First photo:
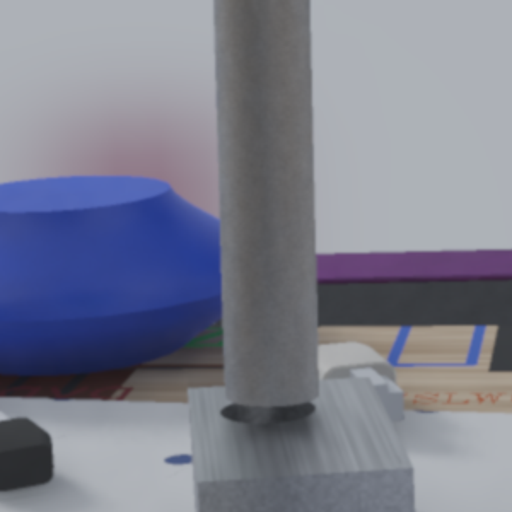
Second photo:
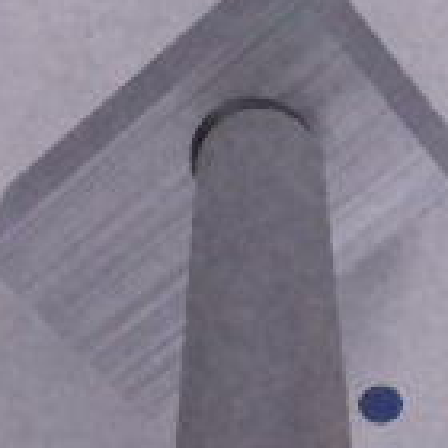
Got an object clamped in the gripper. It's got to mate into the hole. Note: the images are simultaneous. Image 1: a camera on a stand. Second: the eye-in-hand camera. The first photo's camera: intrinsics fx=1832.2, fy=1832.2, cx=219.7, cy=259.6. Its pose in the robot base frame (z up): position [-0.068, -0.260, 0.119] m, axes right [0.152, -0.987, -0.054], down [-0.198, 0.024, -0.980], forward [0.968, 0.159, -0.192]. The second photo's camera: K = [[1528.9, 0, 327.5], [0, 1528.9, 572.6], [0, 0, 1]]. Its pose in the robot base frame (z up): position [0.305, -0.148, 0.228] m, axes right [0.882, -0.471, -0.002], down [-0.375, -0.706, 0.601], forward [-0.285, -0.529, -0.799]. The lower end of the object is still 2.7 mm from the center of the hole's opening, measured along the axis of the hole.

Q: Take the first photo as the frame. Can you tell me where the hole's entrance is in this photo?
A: (268, 410)
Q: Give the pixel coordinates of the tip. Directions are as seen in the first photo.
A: (272, 395)
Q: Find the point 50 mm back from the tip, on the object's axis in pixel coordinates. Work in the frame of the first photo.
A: (265, 126)
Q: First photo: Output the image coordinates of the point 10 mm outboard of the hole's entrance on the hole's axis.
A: (265, 358)
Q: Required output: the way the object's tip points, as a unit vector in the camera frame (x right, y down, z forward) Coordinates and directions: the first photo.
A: [0.03, 0.99, 0.16]
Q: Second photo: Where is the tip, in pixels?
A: (260, 171)
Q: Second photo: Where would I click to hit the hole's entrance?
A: (254, 160)
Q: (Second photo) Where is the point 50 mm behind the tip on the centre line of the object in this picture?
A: (262, 347)
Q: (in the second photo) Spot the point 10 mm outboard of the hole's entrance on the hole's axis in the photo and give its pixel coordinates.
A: (251, 189)
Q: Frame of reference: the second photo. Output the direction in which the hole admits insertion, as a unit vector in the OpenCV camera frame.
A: [0.00, -0.60, 0.80]
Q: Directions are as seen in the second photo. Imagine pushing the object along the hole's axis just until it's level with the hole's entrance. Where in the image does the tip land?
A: (261, 163)
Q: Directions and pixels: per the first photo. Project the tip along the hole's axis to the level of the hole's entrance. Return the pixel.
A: (273, 409)
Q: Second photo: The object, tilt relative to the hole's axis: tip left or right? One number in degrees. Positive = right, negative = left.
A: -2
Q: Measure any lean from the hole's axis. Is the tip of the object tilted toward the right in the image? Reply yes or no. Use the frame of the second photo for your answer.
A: no
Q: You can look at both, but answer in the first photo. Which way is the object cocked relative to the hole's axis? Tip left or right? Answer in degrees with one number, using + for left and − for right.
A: 1
